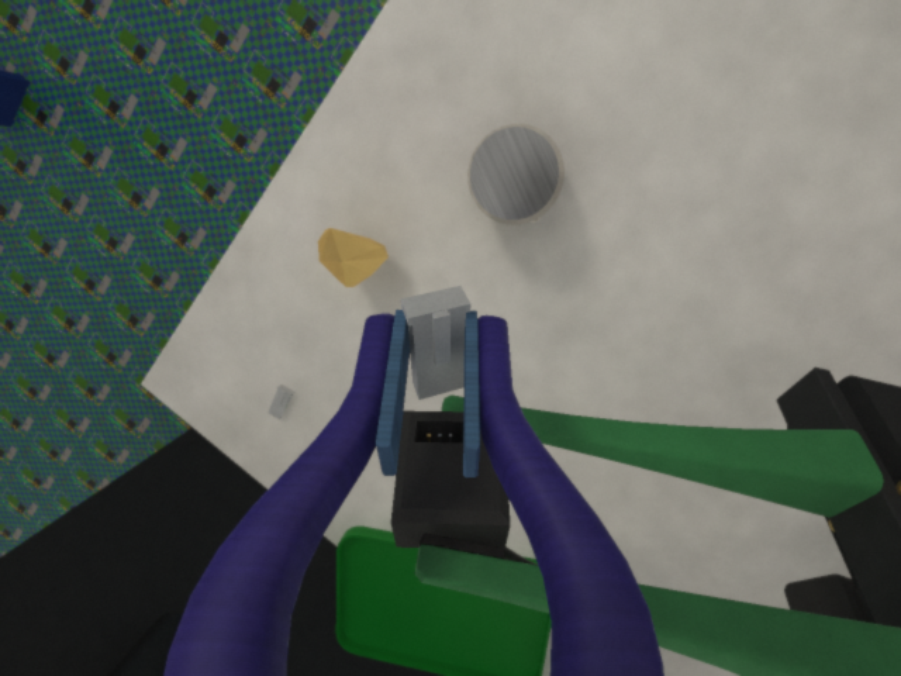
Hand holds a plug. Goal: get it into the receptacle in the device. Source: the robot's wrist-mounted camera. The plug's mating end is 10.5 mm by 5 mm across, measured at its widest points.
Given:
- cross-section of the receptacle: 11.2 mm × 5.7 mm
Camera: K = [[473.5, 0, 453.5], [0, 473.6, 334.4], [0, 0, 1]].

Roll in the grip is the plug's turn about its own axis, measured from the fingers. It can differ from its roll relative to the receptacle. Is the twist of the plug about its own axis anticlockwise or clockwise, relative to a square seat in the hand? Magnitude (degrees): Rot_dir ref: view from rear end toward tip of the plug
anticlockwise, 20°

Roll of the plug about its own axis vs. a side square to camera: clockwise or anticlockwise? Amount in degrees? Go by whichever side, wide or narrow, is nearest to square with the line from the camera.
anticlockwise, 16°

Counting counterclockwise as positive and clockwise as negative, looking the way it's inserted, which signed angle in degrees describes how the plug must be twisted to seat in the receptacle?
-20°

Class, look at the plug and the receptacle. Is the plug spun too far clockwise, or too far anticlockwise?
anticlockwise

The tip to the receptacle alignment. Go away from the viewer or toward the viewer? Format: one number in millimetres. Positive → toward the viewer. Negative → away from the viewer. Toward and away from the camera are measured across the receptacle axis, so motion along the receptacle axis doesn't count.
6.3

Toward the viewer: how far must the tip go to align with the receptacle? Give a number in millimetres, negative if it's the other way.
6.3
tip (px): (438, 386)
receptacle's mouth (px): (439, 431)
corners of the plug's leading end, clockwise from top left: (412, 383), (456, 372), (463, 388), (419, 401)
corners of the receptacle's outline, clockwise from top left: (416, 420), (463, 421), (463, 443), (414, 442)
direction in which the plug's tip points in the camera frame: [0.00, 0.69, 0.72]
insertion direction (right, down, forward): [0.00, 0.69, 0.73]
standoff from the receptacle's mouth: 9.0 mm
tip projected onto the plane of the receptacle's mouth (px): (439, 409)
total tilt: 0°
